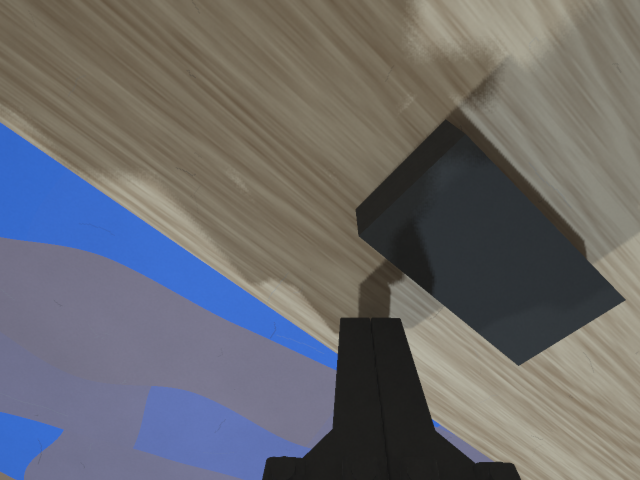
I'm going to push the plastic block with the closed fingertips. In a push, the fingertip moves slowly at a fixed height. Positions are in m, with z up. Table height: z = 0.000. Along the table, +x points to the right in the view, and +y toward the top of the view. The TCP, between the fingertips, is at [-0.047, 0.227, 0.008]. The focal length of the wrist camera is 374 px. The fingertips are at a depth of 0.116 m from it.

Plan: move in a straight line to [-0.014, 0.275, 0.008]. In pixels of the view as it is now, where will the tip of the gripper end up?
[515, 196]

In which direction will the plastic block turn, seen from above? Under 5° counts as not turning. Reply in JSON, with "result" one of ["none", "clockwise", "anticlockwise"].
{"result": "clockwise"}

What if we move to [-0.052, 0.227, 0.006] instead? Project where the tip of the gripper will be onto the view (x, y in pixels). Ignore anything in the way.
[354, 334]
